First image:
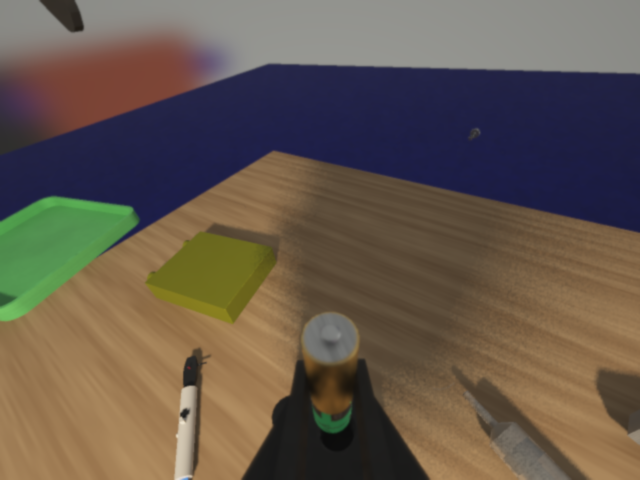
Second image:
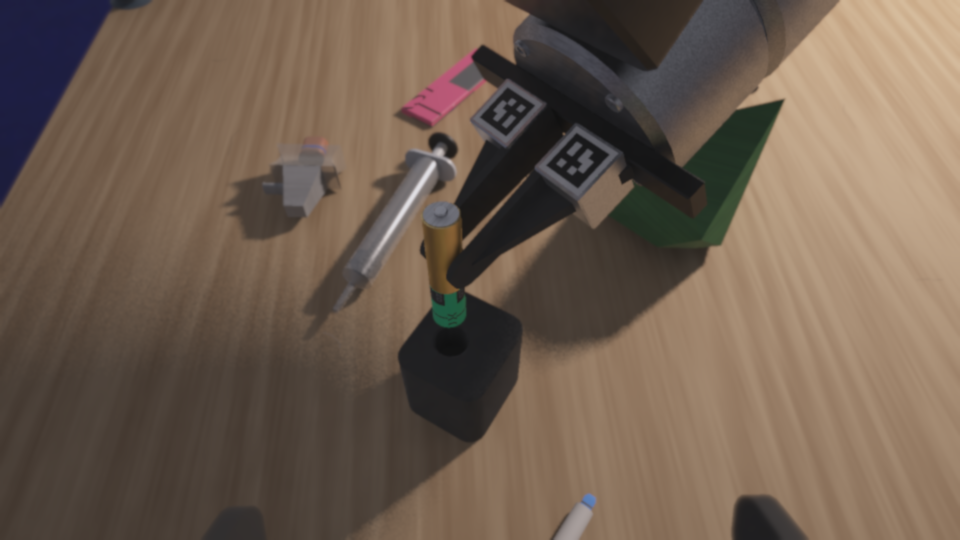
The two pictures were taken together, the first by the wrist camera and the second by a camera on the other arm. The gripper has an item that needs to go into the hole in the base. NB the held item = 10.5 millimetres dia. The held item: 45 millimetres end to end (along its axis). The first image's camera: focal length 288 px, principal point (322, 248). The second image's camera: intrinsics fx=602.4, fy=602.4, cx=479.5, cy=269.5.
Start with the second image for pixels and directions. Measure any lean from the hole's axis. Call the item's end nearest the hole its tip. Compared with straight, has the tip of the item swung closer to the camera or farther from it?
closer
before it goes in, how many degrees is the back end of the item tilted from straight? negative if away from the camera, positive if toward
-5°
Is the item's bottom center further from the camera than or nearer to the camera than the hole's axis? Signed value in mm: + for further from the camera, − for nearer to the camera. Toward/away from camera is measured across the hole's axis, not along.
0
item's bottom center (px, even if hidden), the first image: (332, 411)
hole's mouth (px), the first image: (336, 429)
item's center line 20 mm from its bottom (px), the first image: (331, 386)
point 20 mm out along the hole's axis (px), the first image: (331, 407)
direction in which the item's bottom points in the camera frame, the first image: [0.03, 0.71, 0.71]
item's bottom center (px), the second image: (449, 314)
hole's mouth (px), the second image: (451, 340)
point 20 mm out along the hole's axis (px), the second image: (448, 308)
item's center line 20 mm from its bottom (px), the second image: (446, 273)
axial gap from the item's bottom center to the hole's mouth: 17 mm
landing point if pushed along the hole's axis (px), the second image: (451, 340)
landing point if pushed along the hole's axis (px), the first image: (336, 429)
